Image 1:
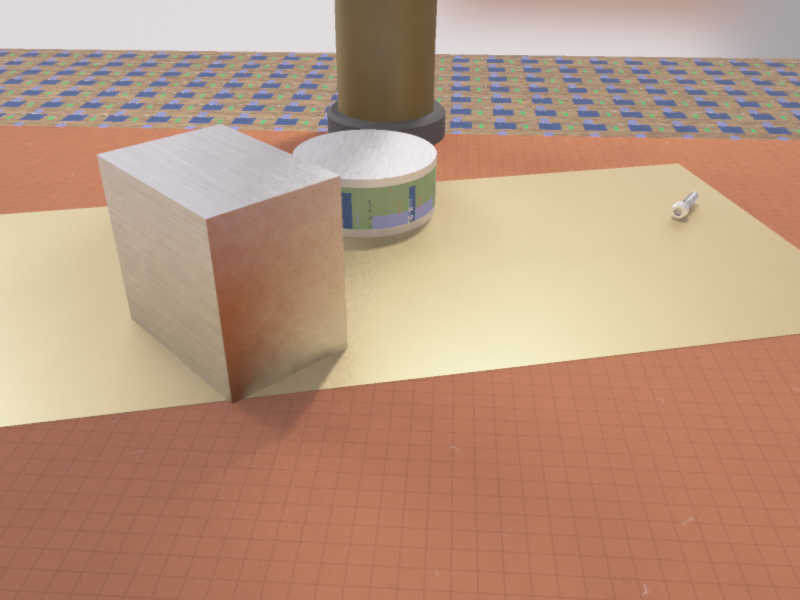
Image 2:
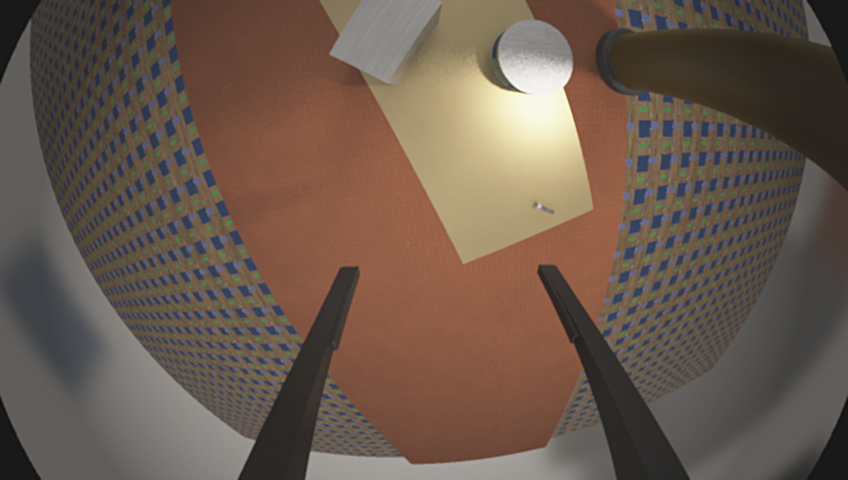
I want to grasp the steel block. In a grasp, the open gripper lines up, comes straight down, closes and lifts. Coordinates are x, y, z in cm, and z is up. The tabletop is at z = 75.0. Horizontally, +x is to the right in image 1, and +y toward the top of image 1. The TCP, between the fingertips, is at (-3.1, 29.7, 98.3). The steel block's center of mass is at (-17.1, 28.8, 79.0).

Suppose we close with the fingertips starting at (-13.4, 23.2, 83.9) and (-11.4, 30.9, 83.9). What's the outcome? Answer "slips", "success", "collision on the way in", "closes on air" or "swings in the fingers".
closes on air
